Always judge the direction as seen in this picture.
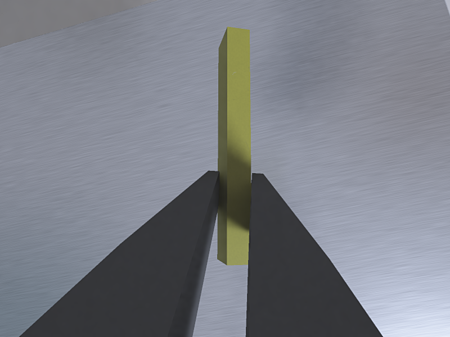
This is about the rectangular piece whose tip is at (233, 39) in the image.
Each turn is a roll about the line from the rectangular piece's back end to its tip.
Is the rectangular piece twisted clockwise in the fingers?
yes

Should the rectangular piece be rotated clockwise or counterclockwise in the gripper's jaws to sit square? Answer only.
counterclockwise
